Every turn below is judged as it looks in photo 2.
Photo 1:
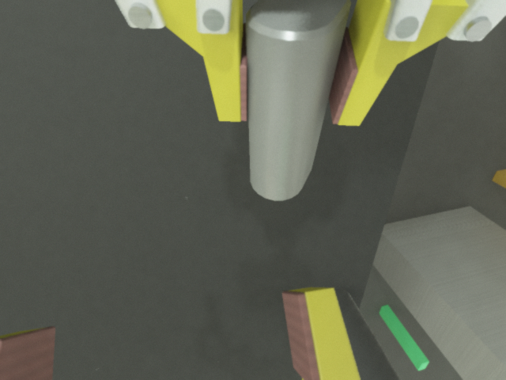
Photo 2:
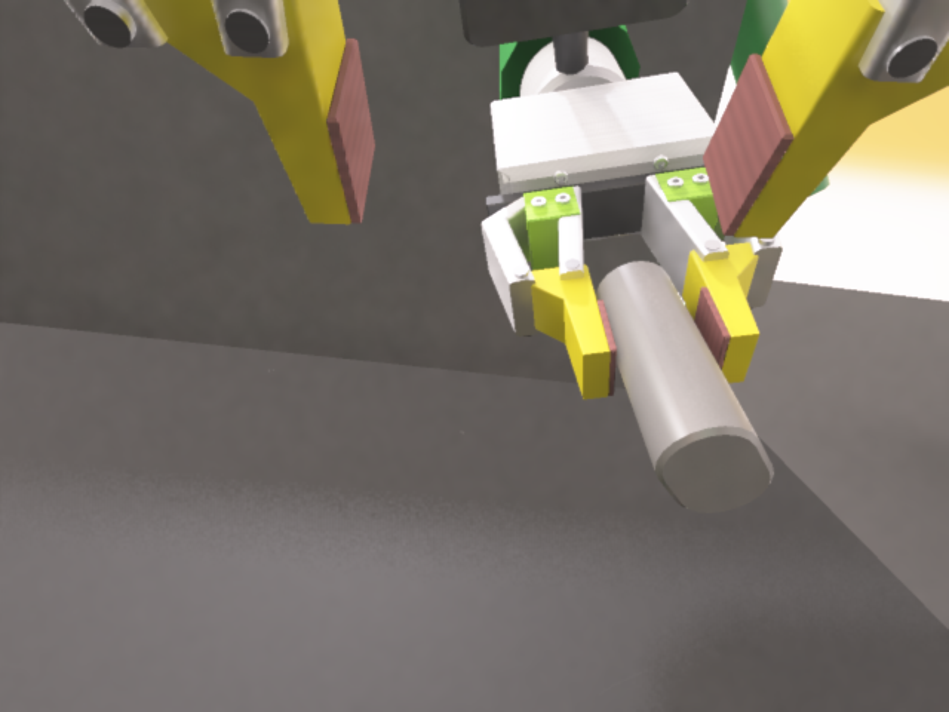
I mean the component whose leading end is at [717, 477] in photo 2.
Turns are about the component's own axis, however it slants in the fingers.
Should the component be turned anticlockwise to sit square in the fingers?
no
